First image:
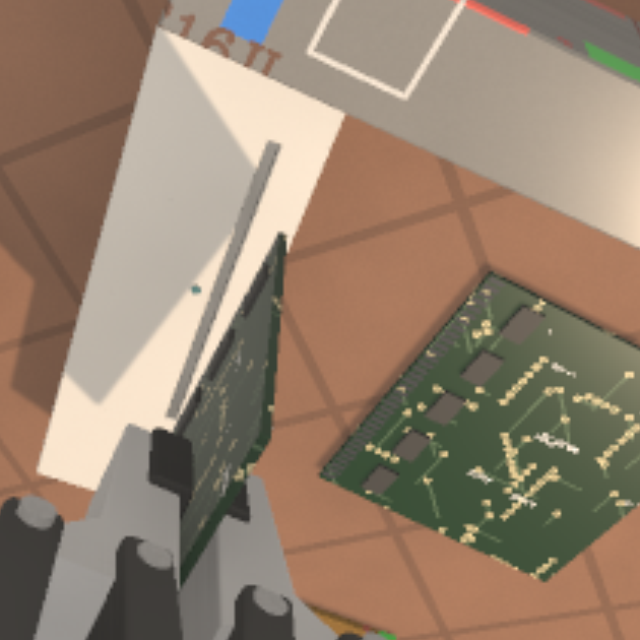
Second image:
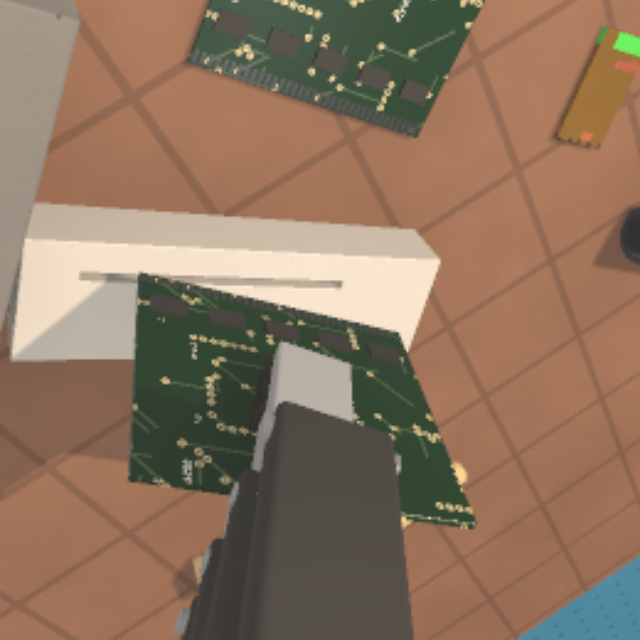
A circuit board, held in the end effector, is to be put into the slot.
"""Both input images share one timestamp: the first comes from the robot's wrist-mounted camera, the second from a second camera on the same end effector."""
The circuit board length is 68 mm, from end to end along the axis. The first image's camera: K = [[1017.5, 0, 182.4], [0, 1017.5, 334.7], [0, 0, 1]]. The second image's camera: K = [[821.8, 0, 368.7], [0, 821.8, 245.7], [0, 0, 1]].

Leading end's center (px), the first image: [201, 383]
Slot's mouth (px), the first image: [216, 296]
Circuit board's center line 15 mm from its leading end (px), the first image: [193, 424]
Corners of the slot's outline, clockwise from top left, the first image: [266, 143], [279, 148], [176, 418], [165, 415]
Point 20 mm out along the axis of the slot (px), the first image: [202, 357]
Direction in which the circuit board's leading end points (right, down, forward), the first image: [0.12, -0.46, 0.88]
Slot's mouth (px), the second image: [220, 281]
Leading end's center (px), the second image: [276, 306]
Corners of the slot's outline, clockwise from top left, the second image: [83, 273], [340, 281], [338, 289], [81, 281]
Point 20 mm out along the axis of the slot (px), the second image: [239, 325]
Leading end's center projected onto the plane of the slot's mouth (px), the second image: [260, 276]
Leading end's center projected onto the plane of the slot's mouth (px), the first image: [211, 338]
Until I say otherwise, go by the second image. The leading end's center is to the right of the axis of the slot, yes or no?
Yes
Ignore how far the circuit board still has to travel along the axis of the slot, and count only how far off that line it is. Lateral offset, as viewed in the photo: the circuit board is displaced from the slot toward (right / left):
Right
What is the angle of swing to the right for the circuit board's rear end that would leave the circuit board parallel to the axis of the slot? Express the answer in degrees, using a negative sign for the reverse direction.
9
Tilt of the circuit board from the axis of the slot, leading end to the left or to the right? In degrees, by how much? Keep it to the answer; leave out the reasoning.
Right, 9 deg
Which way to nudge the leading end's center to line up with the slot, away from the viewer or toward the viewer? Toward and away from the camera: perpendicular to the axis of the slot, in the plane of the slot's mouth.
Toward
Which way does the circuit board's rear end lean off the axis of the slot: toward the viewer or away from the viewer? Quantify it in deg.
Toward, 5 deg
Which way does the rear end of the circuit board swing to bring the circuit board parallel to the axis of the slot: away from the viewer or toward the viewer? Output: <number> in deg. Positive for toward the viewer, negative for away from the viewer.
-5
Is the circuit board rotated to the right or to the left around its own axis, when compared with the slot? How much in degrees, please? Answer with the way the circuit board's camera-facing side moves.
Right, 7 deg
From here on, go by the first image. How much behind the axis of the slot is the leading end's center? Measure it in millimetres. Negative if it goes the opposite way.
11.0
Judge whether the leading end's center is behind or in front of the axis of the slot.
Behind
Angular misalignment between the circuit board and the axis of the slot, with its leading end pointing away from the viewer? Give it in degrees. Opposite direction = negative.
10
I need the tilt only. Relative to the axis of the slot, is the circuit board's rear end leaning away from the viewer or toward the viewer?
Toward
